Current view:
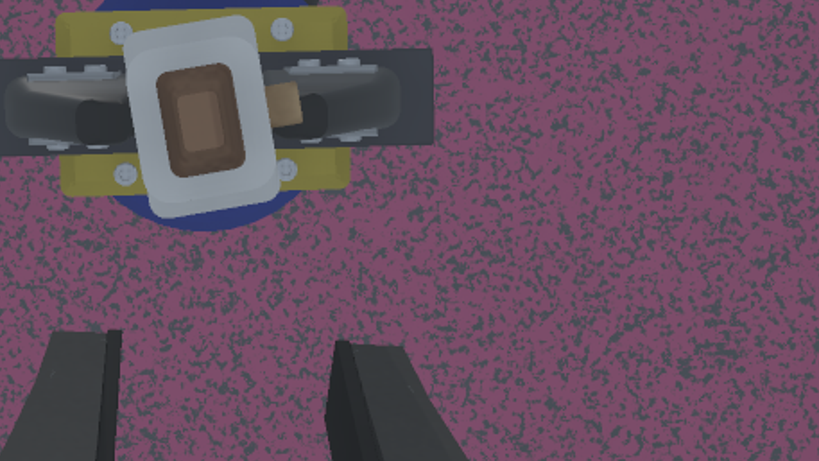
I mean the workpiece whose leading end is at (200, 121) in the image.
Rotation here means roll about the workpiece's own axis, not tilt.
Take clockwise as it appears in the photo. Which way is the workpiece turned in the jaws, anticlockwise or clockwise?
Anticlockwise
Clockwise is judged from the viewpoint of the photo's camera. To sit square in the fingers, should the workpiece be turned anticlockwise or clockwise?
Clockwise
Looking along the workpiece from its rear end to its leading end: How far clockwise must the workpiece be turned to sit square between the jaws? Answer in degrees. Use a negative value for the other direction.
-8
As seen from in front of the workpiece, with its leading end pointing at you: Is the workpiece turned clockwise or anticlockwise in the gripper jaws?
Anticlockwise
